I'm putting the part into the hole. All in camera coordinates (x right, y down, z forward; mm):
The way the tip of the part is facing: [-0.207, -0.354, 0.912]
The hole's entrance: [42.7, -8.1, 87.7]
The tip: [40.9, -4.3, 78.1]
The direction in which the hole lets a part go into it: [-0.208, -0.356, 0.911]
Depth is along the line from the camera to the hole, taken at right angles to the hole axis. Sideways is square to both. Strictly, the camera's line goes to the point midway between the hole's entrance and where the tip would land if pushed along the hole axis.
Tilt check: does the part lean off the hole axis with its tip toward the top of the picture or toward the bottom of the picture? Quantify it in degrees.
Down, 0.1 degrees

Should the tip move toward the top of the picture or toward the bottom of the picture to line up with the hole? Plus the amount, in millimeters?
Up, 2 mm

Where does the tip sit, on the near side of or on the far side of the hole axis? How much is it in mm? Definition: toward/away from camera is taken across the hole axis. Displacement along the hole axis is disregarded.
Near side, 4 mm
